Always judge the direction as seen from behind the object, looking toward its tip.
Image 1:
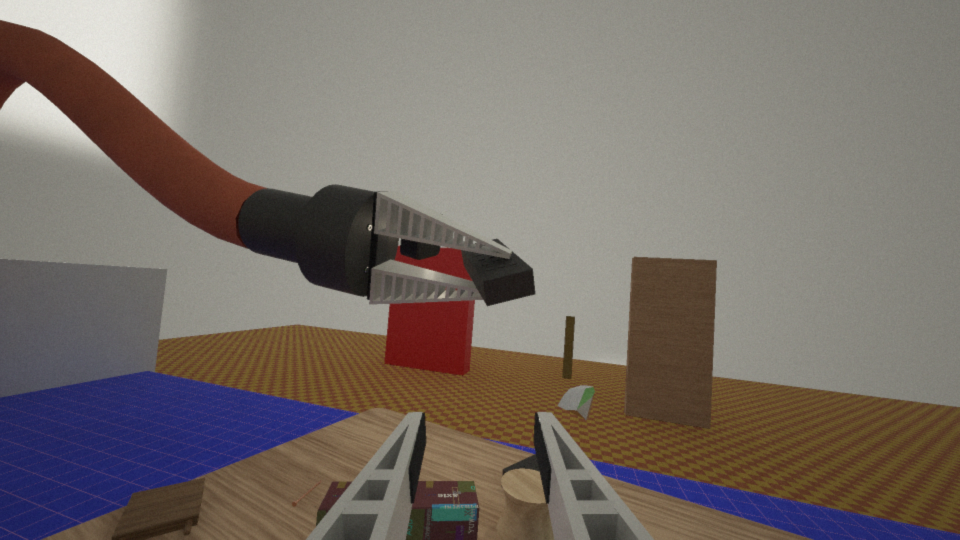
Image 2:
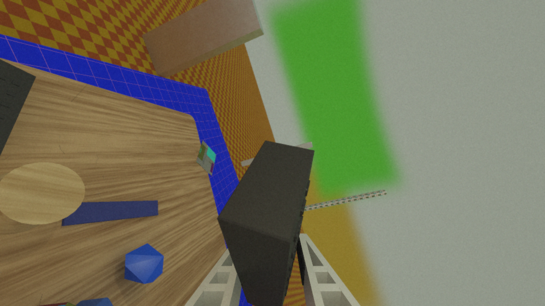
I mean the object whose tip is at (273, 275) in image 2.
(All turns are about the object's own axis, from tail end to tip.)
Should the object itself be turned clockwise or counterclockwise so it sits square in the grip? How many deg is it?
counterclockwise, 19°
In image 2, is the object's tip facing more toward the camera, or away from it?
away
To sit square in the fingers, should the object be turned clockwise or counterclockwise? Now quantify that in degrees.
counterclockwise, 19°
